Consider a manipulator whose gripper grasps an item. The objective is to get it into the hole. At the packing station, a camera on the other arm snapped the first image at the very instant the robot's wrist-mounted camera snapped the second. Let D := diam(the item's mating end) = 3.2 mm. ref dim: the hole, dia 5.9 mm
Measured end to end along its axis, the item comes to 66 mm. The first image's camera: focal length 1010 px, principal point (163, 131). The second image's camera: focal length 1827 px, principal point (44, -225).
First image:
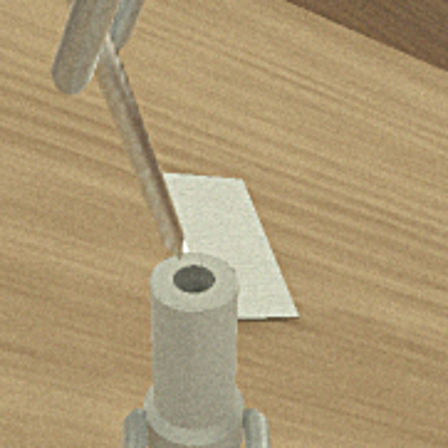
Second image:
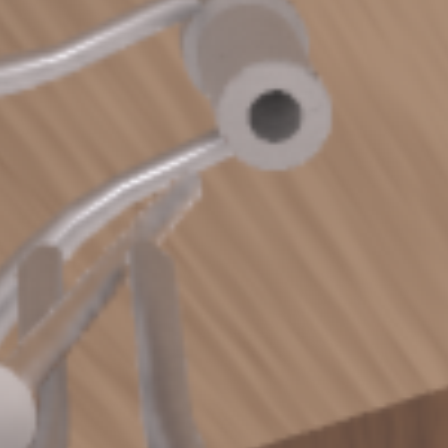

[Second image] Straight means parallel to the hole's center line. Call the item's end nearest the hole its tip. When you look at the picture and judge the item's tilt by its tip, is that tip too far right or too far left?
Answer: The tip is too far right.
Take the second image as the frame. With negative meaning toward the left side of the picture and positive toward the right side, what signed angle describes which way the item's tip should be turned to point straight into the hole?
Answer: -14.9°
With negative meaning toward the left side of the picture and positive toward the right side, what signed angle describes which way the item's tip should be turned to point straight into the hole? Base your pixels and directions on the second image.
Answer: -14.9°
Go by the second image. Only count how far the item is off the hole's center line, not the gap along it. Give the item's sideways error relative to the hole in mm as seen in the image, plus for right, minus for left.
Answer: -9.8 mm
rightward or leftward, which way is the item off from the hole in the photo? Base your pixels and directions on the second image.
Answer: leftward
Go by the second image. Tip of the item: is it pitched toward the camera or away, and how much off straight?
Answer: Away, 11.5°
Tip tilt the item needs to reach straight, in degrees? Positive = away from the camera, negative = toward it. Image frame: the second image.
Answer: -11.5°
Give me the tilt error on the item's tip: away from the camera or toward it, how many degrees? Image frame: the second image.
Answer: Away from the camera, 11.5°
